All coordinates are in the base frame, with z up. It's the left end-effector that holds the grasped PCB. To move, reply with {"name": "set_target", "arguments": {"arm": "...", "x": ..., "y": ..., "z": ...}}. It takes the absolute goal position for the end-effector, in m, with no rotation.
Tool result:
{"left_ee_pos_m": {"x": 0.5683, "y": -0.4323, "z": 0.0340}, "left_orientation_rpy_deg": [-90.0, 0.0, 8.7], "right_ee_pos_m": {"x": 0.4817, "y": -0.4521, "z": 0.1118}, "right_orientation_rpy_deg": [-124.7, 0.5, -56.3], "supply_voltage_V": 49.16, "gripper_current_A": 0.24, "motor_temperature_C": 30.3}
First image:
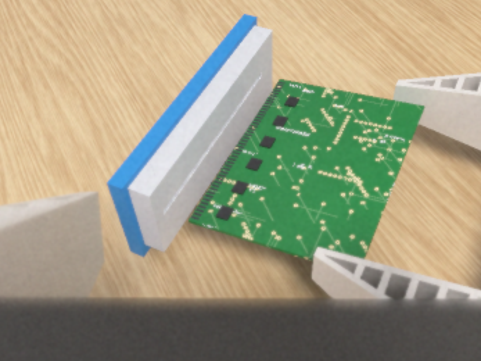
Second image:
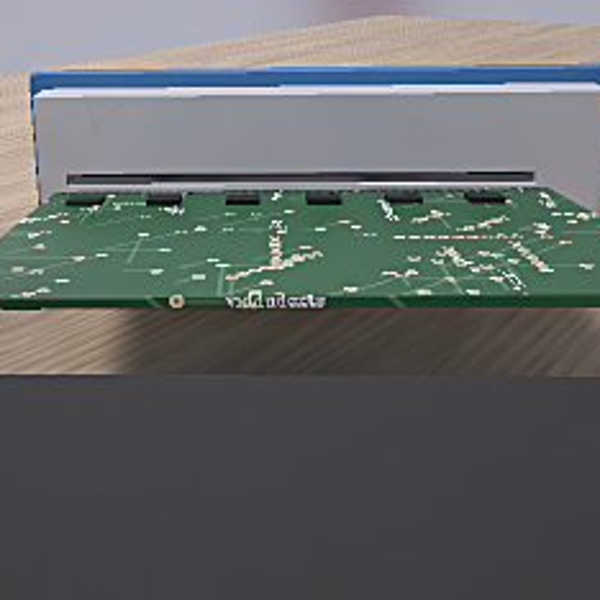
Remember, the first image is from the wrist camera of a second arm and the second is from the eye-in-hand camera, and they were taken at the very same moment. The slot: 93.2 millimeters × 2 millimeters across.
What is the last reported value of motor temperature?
30.3 C

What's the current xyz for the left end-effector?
{"x": 0.5683, "y": -0.4323, "z": 0.0340}
